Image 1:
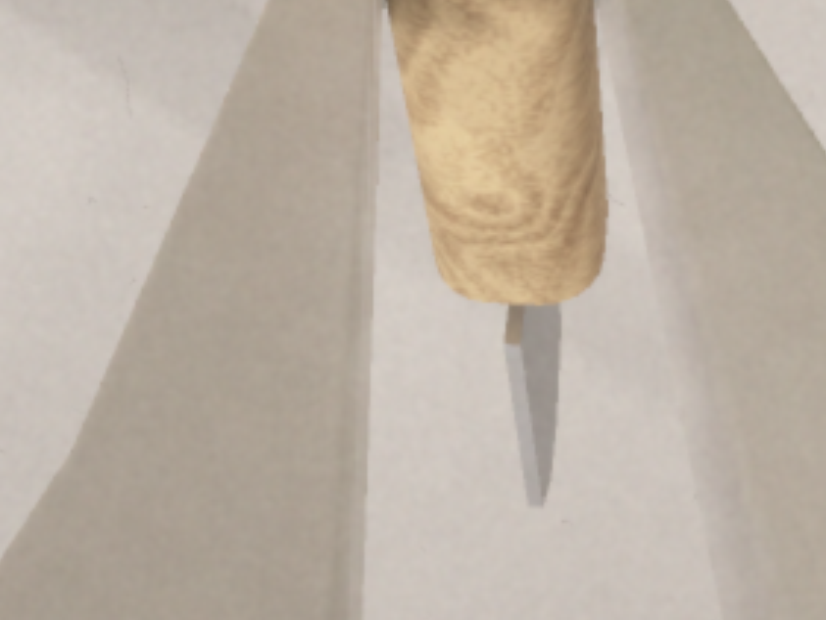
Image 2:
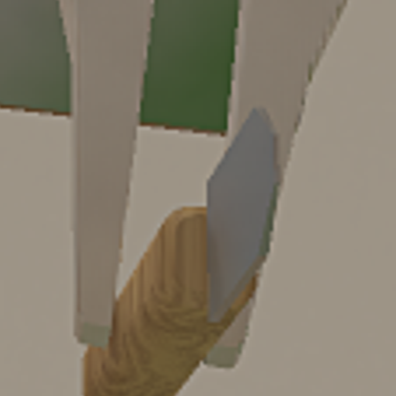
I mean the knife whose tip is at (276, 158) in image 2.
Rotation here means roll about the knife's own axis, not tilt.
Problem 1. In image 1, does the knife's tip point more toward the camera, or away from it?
away
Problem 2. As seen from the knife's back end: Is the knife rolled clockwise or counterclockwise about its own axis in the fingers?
clockwise
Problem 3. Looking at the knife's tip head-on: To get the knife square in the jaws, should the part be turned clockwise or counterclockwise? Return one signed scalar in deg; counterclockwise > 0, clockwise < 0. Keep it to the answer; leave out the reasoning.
-9.0
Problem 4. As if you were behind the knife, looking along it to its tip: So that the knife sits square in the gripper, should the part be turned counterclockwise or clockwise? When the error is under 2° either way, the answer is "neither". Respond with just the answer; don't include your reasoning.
counterclockwise
